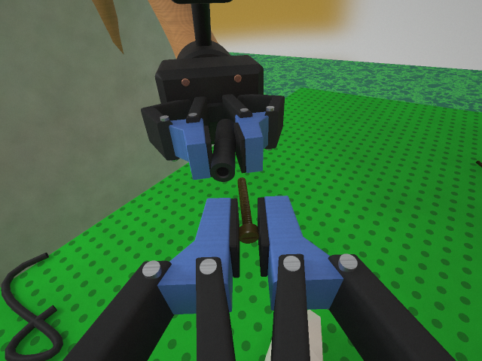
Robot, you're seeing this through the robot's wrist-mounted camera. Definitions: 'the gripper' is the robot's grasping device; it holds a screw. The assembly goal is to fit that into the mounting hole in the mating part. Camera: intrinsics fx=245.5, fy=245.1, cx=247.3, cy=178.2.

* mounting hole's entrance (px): (222, 172)
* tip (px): (241, 180)
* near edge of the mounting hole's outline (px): (222, 168)
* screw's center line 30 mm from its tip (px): (248, 234)
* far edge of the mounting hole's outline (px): (222, 177)
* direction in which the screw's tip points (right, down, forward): [-0.11, -0.65, 0.75]
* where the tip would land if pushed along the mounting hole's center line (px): (241, 177)
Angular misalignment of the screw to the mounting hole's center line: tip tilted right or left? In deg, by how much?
left, 5 degrees
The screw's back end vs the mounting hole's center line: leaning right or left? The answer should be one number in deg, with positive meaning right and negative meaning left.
5
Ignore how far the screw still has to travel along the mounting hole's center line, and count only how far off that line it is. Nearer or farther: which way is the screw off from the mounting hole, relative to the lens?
Farther
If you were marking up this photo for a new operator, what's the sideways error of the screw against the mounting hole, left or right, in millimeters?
Right, 8.7 mm
